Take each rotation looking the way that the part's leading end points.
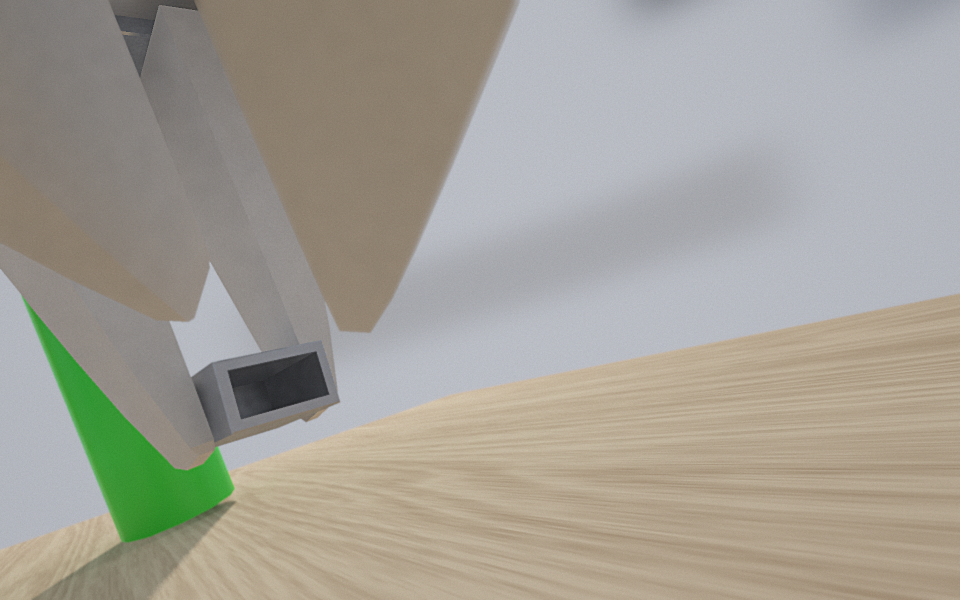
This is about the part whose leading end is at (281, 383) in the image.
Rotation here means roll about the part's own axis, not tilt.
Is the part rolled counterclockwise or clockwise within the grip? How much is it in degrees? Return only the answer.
Counterclockwise, 4°
